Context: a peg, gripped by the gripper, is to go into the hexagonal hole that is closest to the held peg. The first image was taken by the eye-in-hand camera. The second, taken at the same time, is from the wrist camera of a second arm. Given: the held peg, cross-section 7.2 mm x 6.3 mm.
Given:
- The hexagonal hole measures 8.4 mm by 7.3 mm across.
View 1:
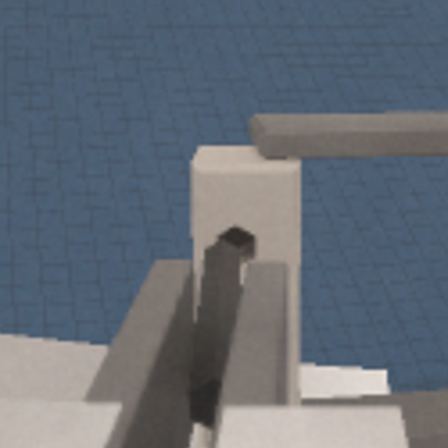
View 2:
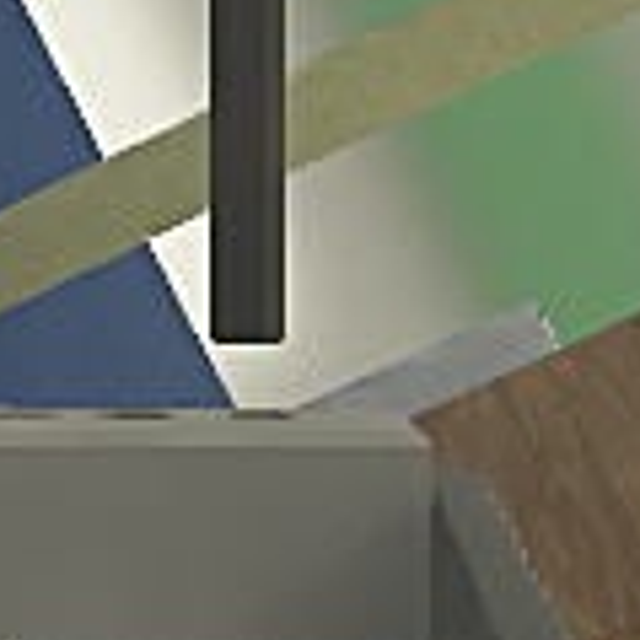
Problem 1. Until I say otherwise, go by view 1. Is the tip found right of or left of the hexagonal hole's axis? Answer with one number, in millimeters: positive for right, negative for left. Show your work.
Tip at (222, 258), hexagonal hole at (236, 246)
Gap along the axis ≈ 6.8 mm
Pushed straight in, it lands at (224, 248)
Its miss has a component of 11.4 px left
Scale that way ≈ 5.39 px/mm
Offset = 11.4 / 5.39 = 2.1 mm
So: -2.1
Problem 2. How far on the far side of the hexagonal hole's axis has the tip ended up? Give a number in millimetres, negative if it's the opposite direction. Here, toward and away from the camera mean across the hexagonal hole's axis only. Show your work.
View 1: tip at (222, 258), hexagonal hole at (236, 246)
View 2: tip at (247, 341), hexagonal hole at (251, 415)
Let g be the gap along the axis, d the offset away from view 1's camera, and s the offset to the right in view 1
s ≈ -2.1 mm
In view 1 it looks 2.5 mm out along the axis: 0.26 g + 0.97 d + 0.02 s = 2.5
In view 2 it looks 7.1 mm out along the axis: 0.99 g + 0.02 d - 0.11 s = 7.1
Solving: g = 6.9 mm, d = 0.8 mm
So: +0.8
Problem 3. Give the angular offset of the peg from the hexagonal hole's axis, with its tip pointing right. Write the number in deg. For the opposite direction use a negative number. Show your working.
Tip at (222, 258)
50 mm back along its center line: (217, 357)
If it were straight, that would be at (202, 357)
The difference has a component of 14.5 px right
At about 7.43 px/mm, that's 14.5 / 7.43 = 2.0 mm
Its rear end leans asin(2.0 / 50) = 2° that way, so its tip points left
So: -2
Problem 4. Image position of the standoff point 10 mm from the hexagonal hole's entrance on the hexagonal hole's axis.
(233, 261)
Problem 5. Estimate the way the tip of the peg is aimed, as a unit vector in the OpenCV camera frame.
[-0.10, -0.16, 0.98]
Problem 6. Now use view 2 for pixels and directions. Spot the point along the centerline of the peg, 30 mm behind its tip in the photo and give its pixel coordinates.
(247, 24)
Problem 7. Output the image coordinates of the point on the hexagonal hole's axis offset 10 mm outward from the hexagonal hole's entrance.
(251, 309)
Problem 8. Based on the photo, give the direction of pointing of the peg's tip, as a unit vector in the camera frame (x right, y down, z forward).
[0.00, 0.99, 0.10]
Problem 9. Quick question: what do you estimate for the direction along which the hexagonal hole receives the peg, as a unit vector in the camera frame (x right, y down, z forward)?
[0.00, 1.00, 0.06]
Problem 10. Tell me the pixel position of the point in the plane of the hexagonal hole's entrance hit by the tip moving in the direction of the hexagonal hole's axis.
(247, 413)
